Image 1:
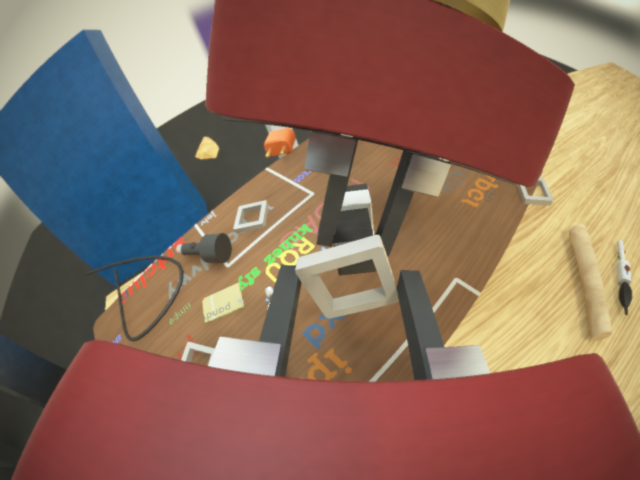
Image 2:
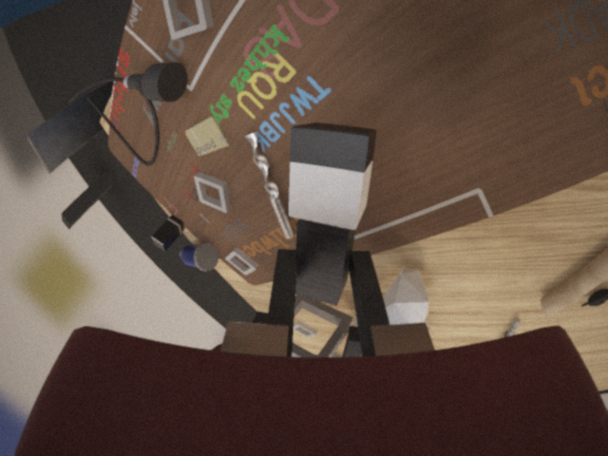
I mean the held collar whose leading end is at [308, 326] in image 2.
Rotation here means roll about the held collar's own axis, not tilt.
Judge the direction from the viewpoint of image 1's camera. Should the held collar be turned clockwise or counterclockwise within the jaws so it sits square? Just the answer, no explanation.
clockwise
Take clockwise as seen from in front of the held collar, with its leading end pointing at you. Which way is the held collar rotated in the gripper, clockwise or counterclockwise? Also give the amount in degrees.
23.1° clockwise
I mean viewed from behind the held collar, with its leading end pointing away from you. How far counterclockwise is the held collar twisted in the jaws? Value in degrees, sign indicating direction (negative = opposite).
23.1
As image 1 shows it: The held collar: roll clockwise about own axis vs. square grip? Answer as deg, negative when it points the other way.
-23.1
